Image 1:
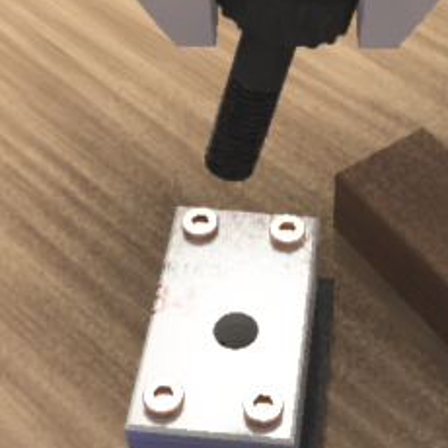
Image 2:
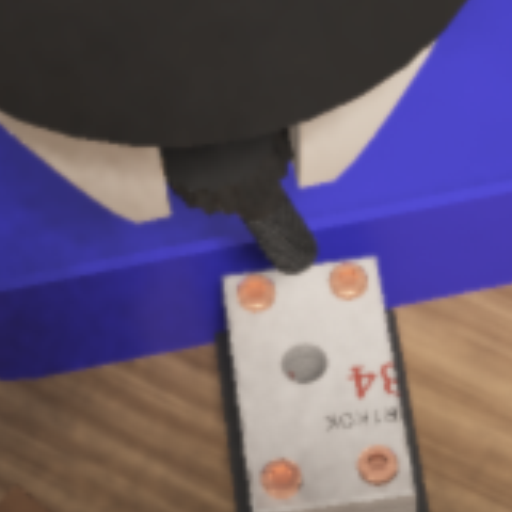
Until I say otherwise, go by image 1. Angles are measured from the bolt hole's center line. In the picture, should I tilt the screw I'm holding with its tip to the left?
No

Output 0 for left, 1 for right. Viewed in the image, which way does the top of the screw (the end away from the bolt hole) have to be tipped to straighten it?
0

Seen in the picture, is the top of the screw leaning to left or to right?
right

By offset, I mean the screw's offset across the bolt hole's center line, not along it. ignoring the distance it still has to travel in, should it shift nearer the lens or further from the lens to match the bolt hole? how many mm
nearer the lens, 3.6 mm

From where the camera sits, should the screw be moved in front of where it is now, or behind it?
in front

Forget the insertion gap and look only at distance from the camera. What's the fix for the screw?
Move it toward the camera.

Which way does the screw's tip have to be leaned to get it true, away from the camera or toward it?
Away

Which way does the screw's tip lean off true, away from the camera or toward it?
Toward

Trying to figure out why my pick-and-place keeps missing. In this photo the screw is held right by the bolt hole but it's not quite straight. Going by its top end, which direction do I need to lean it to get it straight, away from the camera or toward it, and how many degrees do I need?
Toward the camera, 2°
